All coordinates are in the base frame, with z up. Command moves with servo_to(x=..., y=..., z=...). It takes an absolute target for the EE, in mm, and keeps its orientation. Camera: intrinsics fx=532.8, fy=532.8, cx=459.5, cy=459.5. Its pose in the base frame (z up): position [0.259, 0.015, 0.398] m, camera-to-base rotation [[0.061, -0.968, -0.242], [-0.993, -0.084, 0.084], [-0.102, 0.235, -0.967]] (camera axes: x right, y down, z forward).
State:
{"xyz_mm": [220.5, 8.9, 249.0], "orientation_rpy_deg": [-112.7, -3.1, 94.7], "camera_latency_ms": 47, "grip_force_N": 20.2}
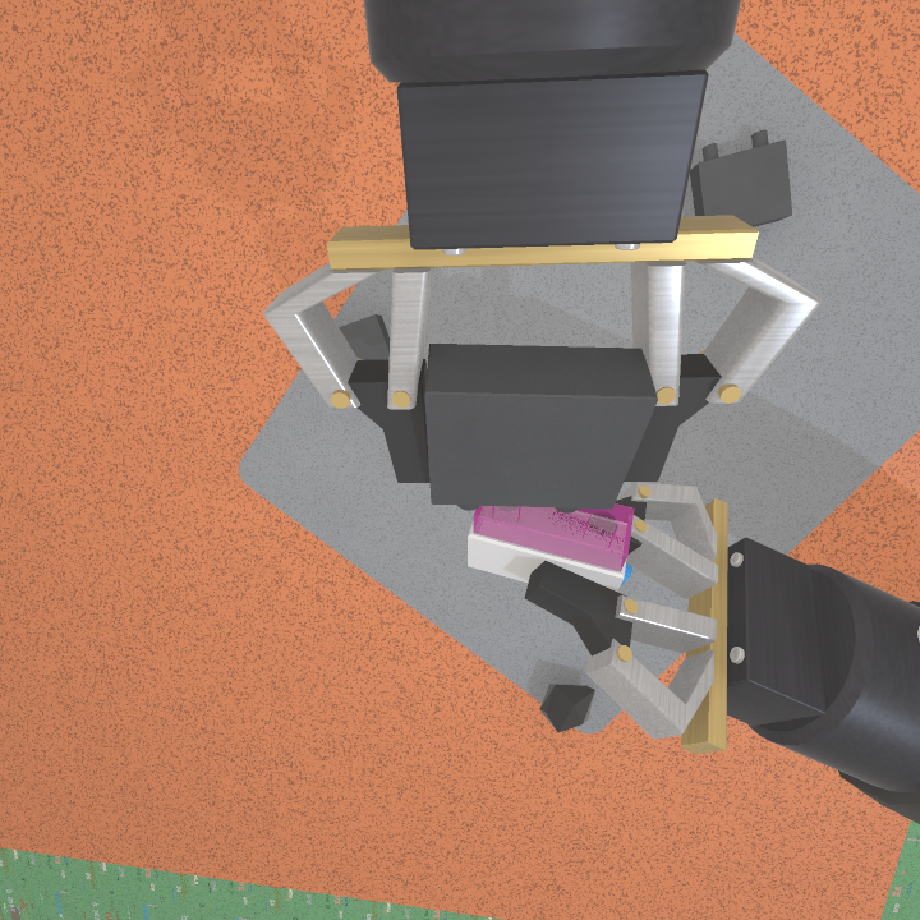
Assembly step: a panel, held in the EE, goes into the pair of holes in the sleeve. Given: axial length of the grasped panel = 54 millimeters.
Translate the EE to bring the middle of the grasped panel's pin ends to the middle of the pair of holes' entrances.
servo_to(x=218.3, y=-2.8, z=248.7)
